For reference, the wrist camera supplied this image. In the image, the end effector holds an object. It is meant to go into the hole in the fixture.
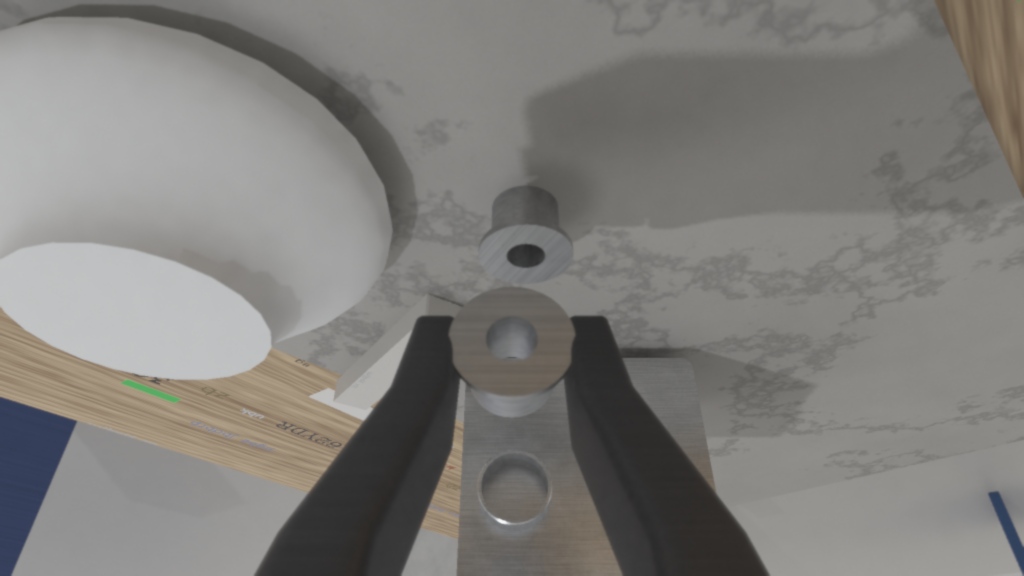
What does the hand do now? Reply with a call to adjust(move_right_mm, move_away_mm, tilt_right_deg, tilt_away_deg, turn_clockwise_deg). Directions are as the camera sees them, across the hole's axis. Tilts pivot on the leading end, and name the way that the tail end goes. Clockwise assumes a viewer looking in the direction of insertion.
adjust(0.8, 0.9, 0, 0, 0)
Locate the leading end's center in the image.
(512, 377)
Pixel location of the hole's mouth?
(514, 485)
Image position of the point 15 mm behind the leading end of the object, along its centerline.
(512, 343)
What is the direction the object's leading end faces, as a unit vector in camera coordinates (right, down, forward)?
[0.00, 0.58, 0.81]
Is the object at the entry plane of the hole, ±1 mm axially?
No
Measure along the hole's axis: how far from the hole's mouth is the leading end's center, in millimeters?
76.2 mm
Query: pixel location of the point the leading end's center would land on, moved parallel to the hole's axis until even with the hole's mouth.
(512, 488)
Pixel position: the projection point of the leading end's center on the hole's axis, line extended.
(515, 374)
